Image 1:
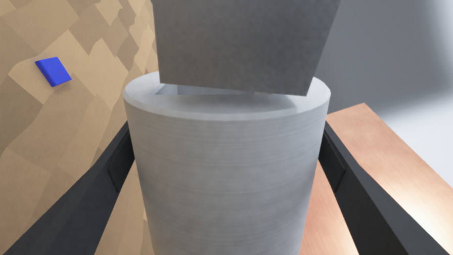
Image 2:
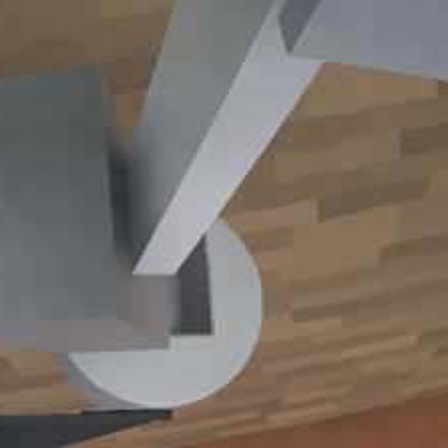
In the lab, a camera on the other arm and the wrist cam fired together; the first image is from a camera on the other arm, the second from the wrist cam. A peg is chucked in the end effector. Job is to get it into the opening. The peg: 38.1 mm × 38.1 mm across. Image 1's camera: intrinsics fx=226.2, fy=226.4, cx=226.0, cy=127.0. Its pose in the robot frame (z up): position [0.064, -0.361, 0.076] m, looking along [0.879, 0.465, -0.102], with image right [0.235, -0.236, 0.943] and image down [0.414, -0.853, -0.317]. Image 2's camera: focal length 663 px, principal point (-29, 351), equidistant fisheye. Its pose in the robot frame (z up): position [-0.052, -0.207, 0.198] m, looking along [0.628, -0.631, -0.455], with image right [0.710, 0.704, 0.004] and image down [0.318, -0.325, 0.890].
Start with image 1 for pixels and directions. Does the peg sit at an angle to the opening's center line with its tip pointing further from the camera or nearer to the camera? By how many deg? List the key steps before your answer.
If it were straight, the peg would be seen about 82° from end-on
It's seen about 68° from end-on
Its tail end leans 82 - 68 = 14° nearer to the camera, so its tip points further from the camera
=> Further, 14 degrees

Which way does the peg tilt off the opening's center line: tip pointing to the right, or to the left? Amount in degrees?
Left, 5 degrees

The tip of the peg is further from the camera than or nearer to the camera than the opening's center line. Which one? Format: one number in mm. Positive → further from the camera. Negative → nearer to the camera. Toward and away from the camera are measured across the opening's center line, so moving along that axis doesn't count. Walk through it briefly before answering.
Image 1: tip at (233, 61), opening at (213, 80)
Image 2: tip at (113, 296), opening at (158, 282)
Let g be the gap along the axis, d the offset away from image 1's camera, and s the offset to the right in image 1
s ≈ 7.3 mm
In image 1 it looks 5.9 mm out along the axis: 0.97 g + 0.22 d - 0.01 s = 5.9
In image 2 it looks -9.9 mm across the axis (right is positive): 0.8 d + 0.61 s = -9.9
Solving: g = 10.2 mm, d = -17.9 mm
=> -17.9

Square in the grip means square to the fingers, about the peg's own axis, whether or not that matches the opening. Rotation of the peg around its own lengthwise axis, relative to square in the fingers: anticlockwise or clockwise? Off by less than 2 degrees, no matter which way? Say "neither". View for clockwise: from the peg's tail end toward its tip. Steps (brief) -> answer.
Across its tip, its midline runs from (174, 55) to (290, 66)
Square in the fingers, that would run from (174, 55) to (291, 67)
So it's rolled about 1° anticlockwise
=> neither

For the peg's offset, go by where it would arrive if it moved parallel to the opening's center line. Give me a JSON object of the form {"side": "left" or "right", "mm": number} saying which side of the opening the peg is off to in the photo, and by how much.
{"side": "right", "mm": 7.3}

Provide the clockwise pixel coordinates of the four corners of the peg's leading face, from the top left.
(183, 37), (280, 47), (306, 96), (159, 83)

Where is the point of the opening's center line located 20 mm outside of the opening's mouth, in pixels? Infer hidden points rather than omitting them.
(212, 27)

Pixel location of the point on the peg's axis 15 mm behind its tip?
(239, 10)

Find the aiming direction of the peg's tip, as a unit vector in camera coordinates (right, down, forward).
[-0.09, 0.78, 0.62]

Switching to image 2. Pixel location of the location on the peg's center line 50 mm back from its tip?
(88, 277)

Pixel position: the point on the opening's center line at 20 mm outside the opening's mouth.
(167, 268)

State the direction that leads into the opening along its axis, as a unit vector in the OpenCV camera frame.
[0.12, 0.13, 0.98]

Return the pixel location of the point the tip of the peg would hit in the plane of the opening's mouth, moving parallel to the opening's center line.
(111, 302)

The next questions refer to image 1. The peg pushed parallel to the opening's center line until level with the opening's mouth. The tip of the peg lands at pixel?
(233, 92)
